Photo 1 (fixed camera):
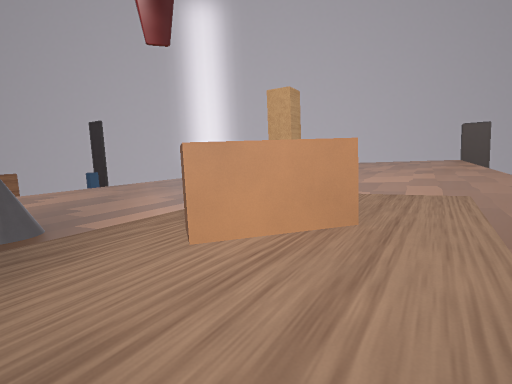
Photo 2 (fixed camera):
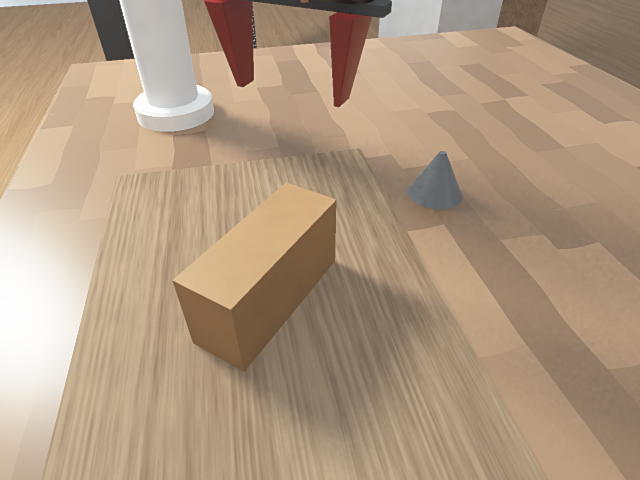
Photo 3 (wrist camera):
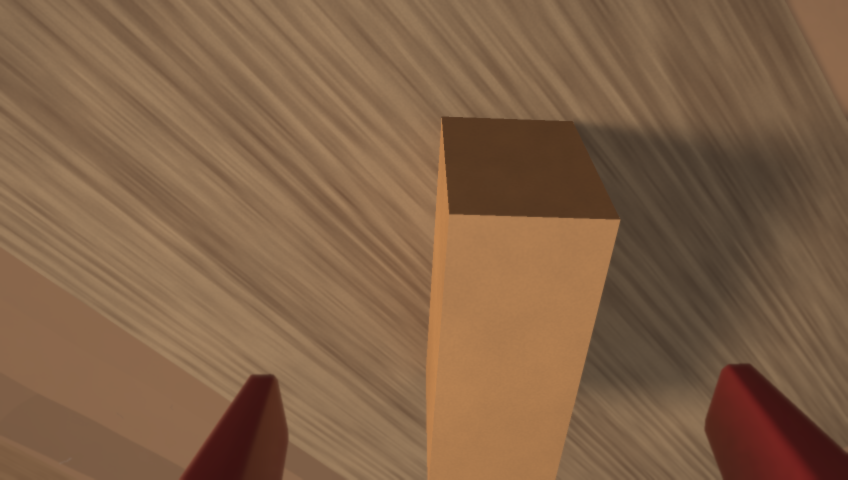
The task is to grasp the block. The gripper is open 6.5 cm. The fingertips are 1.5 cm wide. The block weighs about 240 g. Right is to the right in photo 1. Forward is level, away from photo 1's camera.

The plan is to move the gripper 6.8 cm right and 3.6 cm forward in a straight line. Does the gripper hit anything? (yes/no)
no
